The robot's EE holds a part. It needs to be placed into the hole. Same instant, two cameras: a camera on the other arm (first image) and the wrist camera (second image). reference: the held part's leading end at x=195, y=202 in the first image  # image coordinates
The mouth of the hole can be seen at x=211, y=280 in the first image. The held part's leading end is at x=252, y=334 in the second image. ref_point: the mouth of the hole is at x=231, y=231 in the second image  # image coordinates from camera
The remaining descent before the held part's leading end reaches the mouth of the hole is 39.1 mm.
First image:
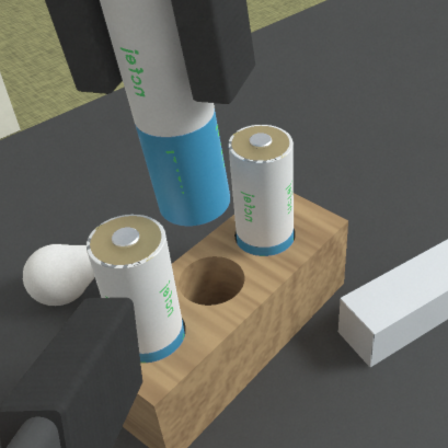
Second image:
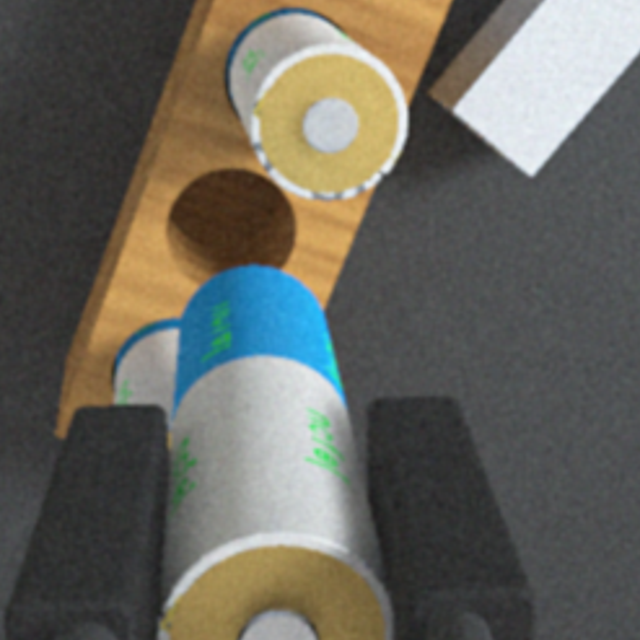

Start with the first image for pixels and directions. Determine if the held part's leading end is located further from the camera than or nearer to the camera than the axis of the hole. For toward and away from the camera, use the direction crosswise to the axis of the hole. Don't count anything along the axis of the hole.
Nearer
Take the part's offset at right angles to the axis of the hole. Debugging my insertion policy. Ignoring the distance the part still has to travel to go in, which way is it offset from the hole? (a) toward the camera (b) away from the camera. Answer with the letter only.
a
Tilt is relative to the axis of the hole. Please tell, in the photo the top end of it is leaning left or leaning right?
left
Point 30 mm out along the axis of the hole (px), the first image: x=203, y=216
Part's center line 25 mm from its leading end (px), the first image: x=179, y=134
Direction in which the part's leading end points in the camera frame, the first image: [0.02, 0.72, 0.69]
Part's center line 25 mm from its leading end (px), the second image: x=259, y=412
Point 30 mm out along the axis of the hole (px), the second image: x=246, y=287
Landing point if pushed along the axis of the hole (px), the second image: x=232, y=254
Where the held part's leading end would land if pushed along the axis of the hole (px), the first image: x=207, y=288
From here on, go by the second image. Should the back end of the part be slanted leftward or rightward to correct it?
It should be slanted rightward.
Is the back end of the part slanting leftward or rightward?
It slants leftward.
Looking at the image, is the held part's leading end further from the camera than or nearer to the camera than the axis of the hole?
Further
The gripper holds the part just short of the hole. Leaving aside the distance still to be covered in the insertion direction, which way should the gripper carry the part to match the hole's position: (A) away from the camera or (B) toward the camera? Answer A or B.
B
